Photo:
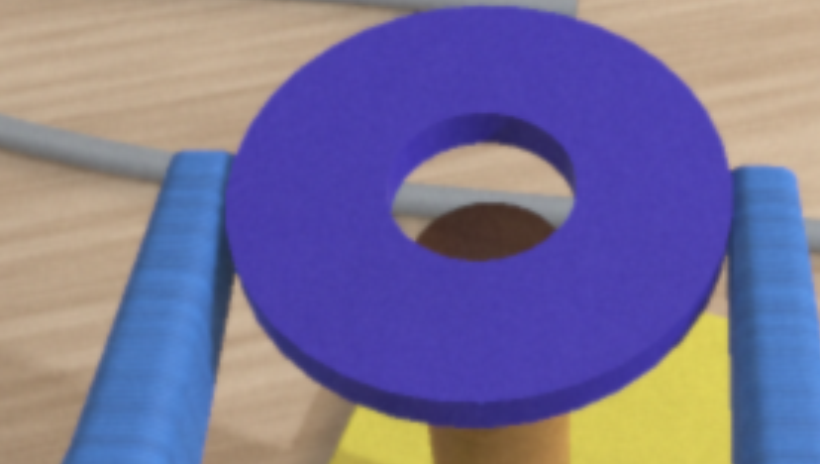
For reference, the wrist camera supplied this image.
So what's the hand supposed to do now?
It's lined up and straight, so push it straight on.
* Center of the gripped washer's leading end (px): (483, 215)
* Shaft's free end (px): (488, 265)
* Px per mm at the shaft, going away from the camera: 9.0
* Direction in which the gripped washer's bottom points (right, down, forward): [-0.03, 0.62, 0.79]
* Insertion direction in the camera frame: [-0.03, 0.62, 0.78]
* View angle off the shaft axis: 36.2°
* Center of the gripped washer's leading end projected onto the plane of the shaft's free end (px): (487, 264)
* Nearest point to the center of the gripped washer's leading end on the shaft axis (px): (485, 216)
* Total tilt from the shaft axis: 0.3°
